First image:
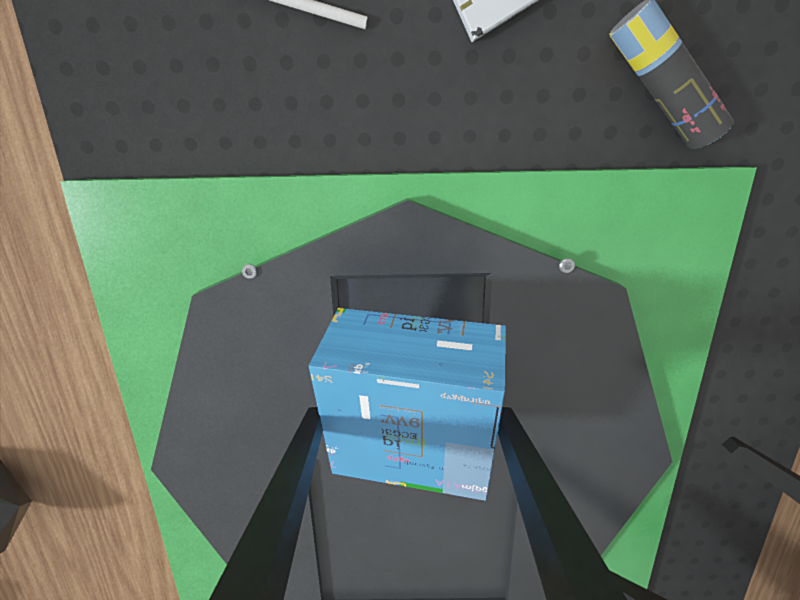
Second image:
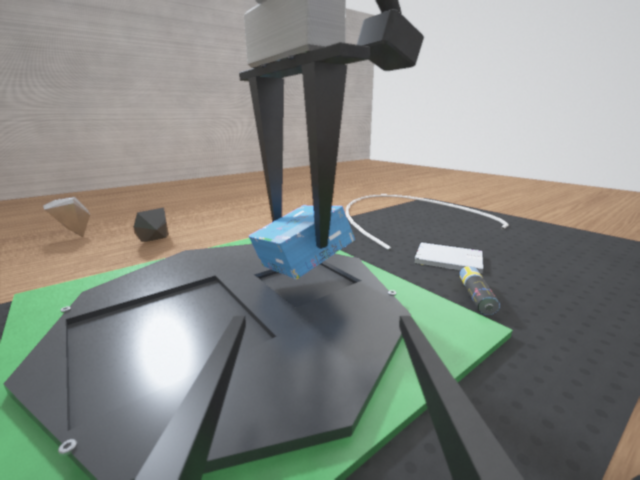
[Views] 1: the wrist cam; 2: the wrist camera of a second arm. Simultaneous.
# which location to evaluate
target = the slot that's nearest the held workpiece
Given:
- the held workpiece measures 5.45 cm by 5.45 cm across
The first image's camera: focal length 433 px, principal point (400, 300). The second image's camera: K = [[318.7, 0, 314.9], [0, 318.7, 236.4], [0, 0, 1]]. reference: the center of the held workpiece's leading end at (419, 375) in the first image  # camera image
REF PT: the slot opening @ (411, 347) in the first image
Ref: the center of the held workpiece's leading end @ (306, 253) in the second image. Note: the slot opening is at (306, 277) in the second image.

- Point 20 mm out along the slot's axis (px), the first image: (413, 372)
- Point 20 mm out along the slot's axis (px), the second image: (305, 254)
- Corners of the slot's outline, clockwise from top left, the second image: (256, 274), (314, 256), (358, 280), (296, 305)
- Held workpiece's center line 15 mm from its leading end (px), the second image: (299, 236)
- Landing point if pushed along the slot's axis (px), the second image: (307, 278)
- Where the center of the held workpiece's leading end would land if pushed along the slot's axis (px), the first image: (417, 347)
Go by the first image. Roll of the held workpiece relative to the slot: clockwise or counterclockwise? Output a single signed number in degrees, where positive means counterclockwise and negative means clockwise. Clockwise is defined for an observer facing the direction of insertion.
-1
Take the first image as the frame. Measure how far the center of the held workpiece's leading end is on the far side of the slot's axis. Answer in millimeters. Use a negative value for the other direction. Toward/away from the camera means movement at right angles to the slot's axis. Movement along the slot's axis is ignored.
0
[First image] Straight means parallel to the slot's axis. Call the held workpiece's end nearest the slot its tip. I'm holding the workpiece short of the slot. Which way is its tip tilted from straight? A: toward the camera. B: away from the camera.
A
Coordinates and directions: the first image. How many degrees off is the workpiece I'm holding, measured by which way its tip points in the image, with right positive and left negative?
13°
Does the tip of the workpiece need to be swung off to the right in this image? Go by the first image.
No.
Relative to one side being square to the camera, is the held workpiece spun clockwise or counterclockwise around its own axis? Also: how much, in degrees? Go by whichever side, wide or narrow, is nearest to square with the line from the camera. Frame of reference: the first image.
9 degrees counterclockwise
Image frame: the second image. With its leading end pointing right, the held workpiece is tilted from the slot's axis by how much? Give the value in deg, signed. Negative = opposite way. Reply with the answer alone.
20
